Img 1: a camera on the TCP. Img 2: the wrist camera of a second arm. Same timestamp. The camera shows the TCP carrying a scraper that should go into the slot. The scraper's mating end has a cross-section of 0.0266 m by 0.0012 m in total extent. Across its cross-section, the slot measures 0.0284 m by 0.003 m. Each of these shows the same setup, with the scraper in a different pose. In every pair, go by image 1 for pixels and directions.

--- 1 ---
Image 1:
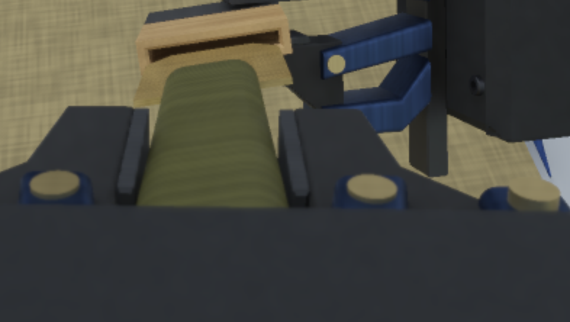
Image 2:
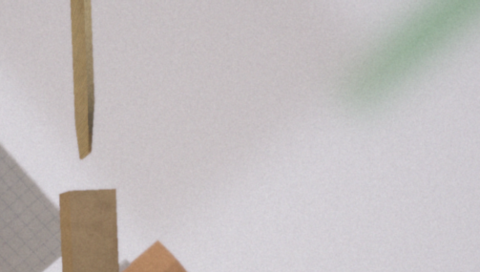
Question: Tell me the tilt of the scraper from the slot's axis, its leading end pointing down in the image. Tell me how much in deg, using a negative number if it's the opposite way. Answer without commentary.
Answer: 0
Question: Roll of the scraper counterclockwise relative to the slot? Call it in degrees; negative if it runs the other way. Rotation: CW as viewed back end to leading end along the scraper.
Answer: 0
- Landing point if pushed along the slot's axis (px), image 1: (212, 44)

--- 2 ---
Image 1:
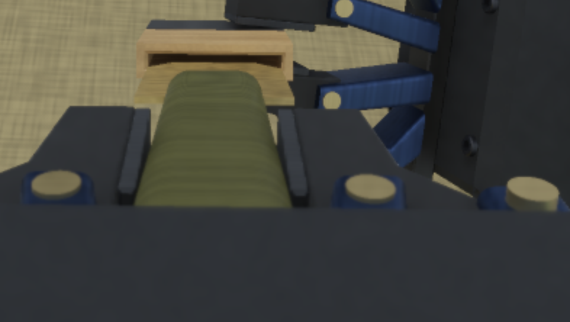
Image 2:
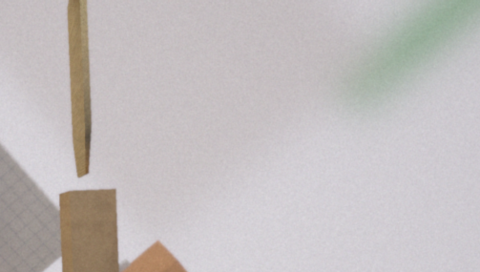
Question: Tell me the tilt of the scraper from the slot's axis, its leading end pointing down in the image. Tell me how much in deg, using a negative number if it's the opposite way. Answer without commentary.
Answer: 0
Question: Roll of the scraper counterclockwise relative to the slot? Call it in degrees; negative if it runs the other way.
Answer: 0
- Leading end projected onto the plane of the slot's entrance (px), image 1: (214, 61)

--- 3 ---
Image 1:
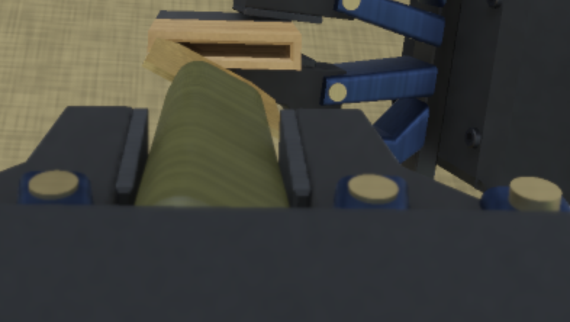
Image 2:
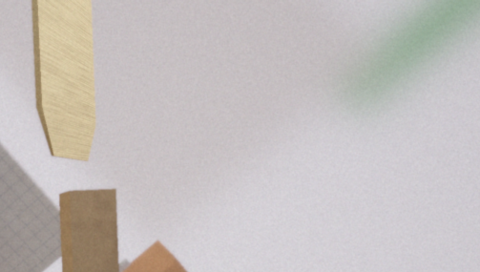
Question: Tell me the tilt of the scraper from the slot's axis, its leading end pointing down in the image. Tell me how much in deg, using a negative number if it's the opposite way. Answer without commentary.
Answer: 0
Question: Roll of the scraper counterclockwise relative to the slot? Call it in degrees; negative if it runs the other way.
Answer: -27
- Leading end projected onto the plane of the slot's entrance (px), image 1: (214, 59)
